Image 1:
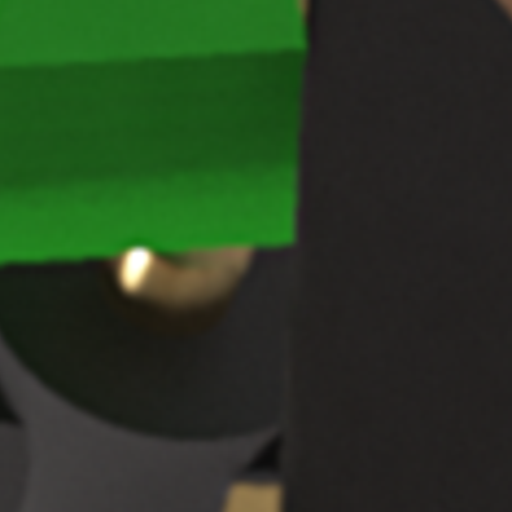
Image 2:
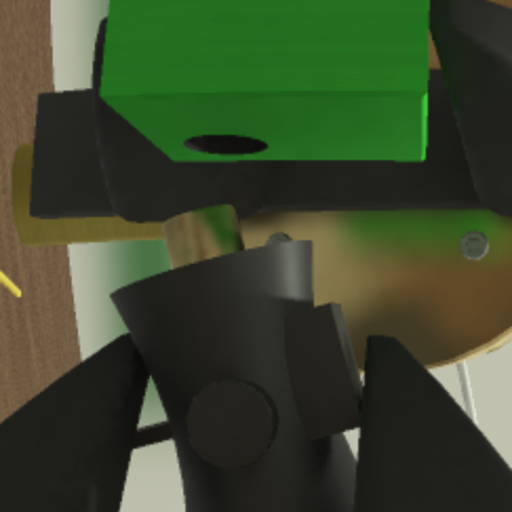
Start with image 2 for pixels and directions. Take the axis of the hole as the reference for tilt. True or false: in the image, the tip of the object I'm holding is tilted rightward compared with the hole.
False
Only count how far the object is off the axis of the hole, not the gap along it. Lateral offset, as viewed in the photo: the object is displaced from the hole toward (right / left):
Left
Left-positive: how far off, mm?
2.9 mm
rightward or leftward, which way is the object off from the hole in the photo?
leftward
